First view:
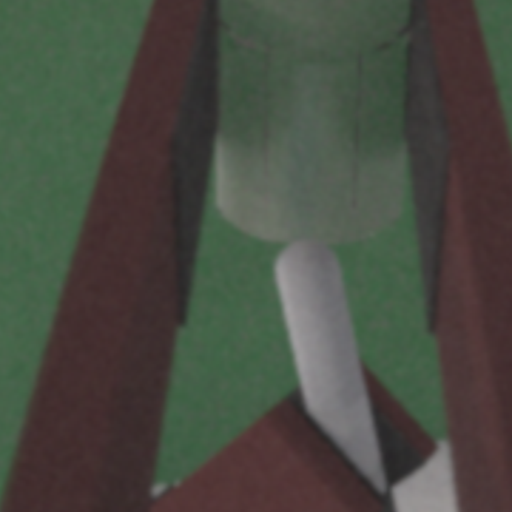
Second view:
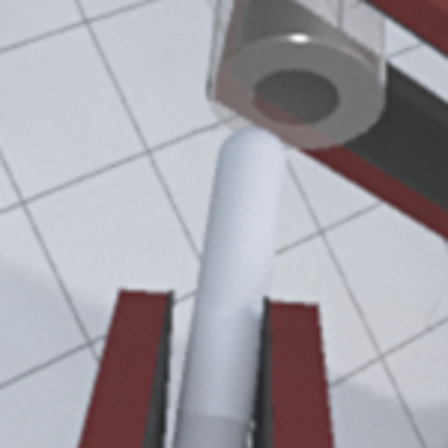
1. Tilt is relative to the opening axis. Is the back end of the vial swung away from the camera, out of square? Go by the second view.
Yes
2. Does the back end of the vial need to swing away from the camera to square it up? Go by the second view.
No
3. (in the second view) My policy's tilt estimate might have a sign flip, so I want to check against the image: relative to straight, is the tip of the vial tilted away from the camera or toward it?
The tip is tilted toward the camera.
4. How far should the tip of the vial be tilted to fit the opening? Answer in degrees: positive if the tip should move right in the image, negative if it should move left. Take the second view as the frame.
-4.3°
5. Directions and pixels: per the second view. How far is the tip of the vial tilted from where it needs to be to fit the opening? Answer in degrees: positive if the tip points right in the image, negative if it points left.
+4.3°
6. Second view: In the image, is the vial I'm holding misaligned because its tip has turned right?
Yes
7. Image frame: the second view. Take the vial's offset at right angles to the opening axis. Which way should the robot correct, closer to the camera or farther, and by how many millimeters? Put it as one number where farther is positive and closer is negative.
+4.2 mm
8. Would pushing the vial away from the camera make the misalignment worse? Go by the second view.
No
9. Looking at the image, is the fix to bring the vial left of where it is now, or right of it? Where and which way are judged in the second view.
The fix is to bring it right.
